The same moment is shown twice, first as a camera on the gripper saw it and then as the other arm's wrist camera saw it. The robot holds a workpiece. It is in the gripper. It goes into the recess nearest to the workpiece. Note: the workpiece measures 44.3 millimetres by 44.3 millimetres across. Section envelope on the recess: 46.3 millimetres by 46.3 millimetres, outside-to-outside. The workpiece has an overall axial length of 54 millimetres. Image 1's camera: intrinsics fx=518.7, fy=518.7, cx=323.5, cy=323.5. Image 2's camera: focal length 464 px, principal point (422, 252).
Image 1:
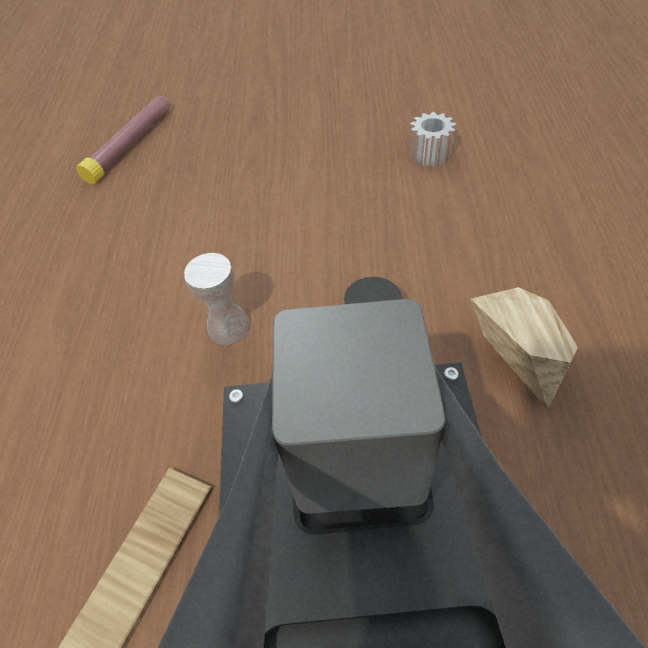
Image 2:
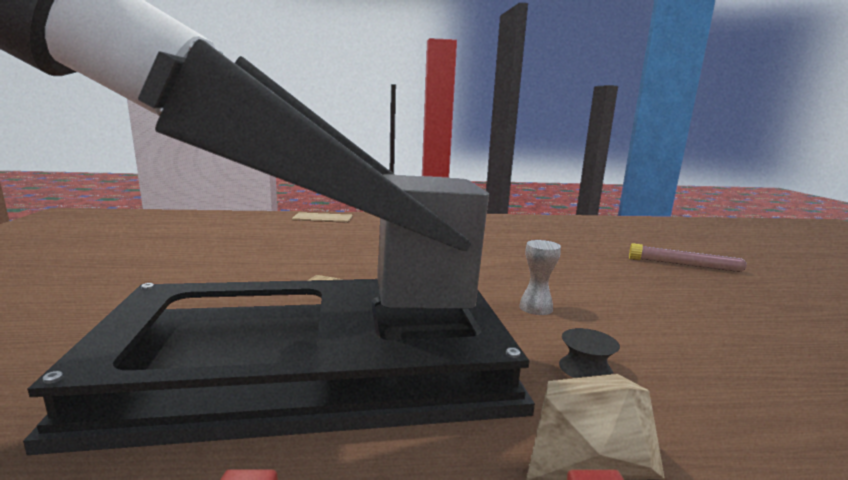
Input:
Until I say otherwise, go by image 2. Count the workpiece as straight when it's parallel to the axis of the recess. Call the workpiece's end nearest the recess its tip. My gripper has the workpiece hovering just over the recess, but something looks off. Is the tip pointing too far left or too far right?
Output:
Too far left.

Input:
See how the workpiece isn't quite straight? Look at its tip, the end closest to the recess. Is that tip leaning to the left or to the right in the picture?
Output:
Left

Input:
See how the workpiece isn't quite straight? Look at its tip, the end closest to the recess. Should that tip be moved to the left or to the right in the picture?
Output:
Right
